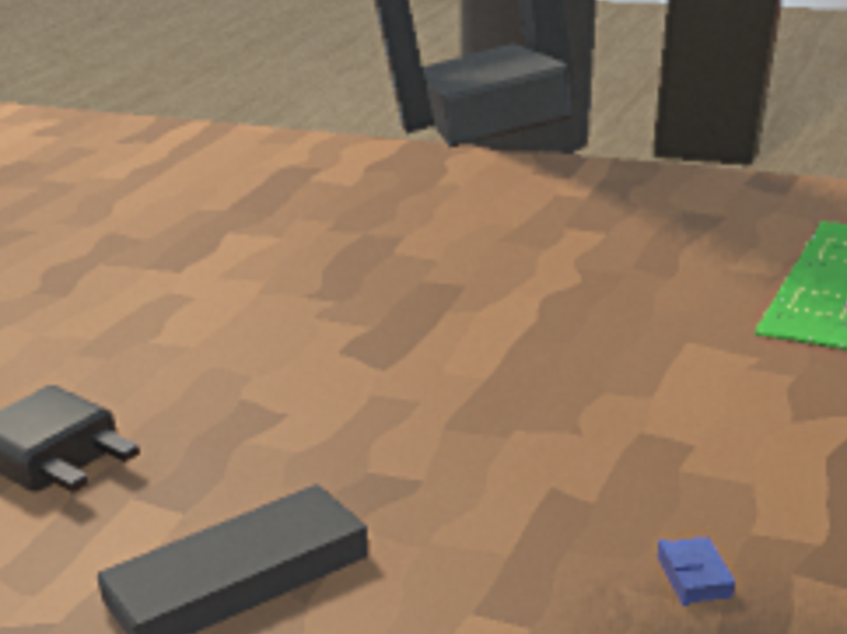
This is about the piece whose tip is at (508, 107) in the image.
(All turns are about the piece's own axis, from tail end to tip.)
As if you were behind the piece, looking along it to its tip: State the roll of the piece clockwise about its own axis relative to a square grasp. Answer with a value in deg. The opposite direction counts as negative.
-2
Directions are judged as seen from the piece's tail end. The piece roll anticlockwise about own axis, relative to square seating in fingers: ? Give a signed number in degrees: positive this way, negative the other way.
2
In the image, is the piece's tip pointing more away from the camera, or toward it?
toward
